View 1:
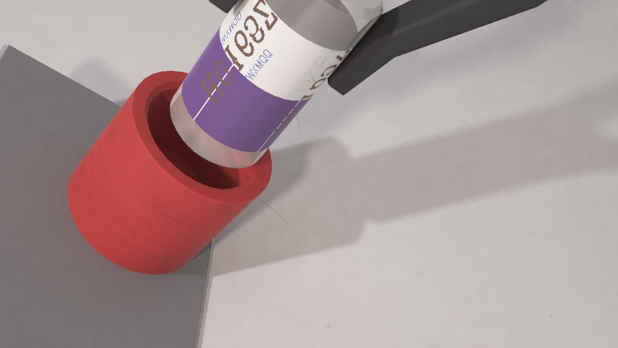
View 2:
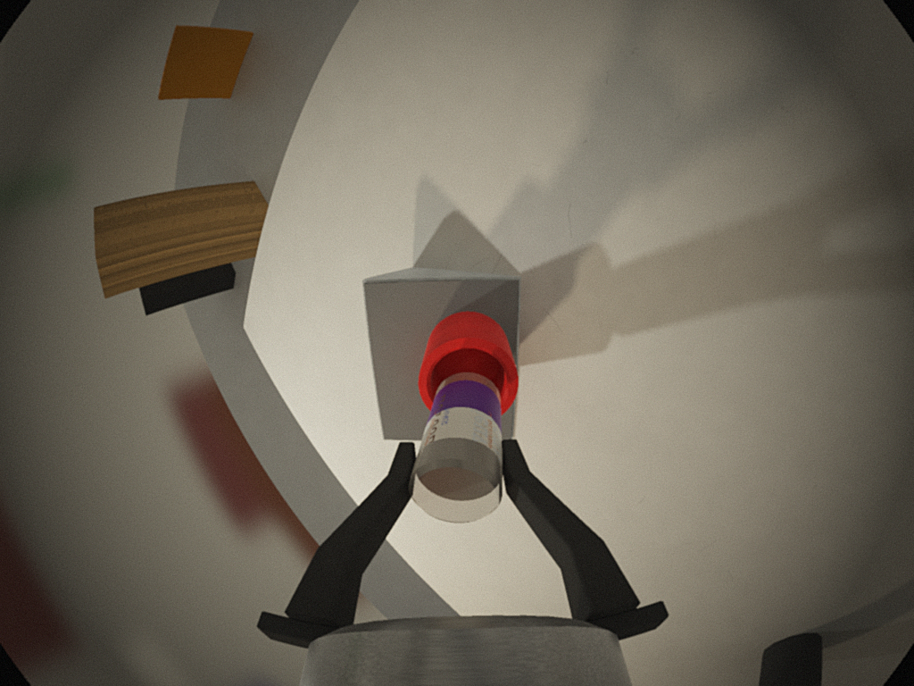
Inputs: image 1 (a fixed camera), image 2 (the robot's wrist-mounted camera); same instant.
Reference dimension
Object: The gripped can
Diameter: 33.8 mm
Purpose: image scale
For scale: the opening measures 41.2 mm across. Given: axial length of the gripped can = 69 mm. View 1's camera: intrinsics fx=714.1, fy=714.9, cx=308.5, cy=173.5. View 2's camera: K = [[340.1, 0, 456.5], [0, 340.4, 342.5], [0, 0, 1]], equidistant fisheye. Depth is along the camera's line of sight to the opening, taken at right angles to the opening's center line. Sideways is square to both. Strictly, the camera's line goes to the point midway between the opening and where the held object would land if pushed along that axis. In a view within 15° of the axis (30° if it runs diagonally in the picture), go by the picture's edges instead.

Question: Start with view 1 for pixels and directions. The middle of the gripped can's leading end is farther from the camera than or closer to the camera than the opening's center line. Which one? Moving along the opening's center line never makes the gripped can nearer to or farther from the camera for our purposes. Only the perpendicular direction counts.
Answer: Closer
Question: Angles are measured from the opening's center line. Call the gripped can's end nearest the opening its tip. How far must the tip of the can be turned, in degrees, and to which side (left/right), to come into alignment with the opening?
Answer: 4 degrees, left
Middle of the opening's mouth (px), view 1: (206, 134)
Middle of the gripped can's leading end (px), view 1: (215, 130)
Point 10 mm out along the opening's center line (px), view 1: (222, 115)
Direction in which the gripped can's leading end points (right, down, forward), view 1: [-0.55, 0.59, 0.59]
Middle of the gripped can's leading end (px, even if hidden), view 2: (468, 399)
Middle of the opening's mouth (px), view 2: (468, 385)
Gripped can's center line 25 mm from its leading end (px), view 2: (464, 427)
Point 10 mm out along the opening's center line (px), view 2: (468, 394)
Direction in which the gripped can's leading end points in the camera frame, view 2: [0.10, -0.36, 0.93]
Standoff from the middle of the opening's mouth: 7.2 mm
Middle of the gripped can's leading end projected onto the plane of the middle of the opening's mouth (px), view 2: (468, 392)
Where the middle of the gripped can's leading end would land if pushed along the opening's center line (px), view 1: (203, 142)
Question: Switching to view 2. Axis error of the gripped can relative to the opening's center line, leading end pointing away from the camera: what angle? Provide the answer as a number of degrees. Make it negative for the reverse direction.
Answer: 0
